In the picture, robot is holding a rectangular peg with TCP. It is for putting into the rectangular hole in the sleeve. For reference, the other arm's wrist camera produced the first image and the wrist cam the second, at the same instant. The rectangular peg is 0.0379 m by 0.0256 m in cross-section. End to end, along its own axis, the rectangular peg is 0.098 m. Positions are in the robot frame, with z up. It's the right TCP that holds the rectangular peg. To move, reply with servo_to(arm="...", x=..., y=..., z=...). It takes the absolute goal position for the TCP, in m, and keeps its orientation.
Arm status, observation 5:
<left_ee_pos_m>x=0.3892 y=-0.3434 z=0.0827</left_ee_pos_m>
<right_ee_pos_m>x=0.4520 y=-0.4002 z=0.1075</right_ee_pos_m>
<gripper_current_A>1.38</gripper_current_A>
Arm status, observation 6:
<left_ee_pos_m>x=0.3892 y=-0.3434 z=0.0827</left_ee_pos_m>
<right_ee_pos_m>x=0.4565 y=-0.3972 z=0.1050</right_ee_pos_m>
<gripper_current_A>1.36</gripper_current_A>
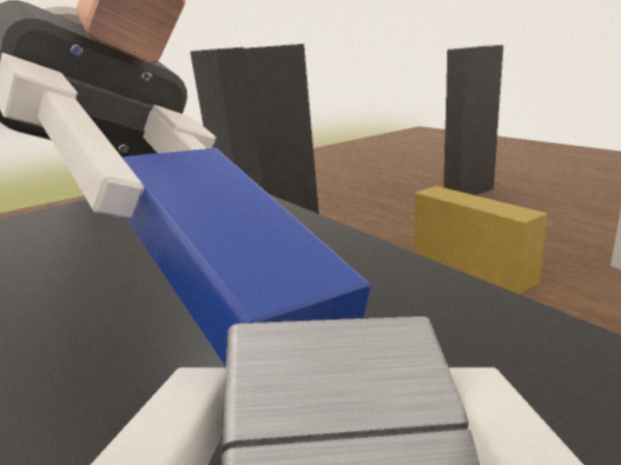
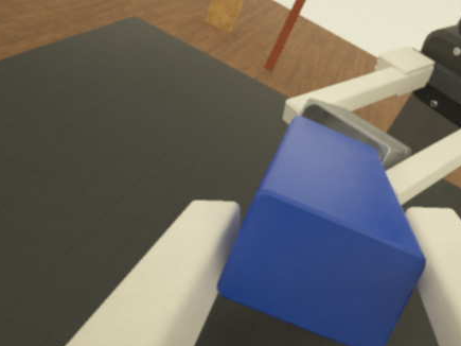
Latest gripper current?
1.36 A
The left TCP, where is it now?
x=0.3892 y=-0.3434 z=0.0827
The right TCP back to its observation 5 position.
servo_to(arm="right", x=0.4520, y=-0.4002, z=0.1075)
